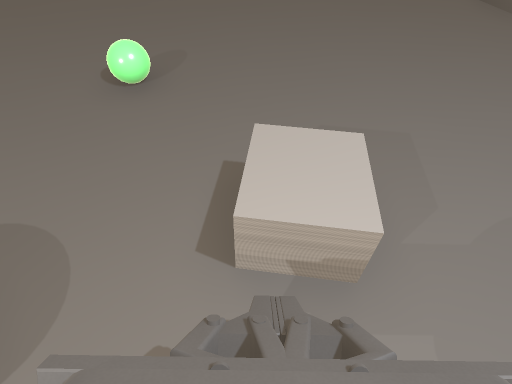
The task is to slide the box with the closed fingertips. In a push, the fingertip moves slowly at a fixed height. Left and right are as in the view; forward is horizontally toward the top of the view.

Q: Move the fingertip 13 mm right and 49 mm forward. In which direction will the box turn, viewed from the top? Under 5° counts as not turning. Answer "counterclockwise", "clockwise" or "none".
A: none
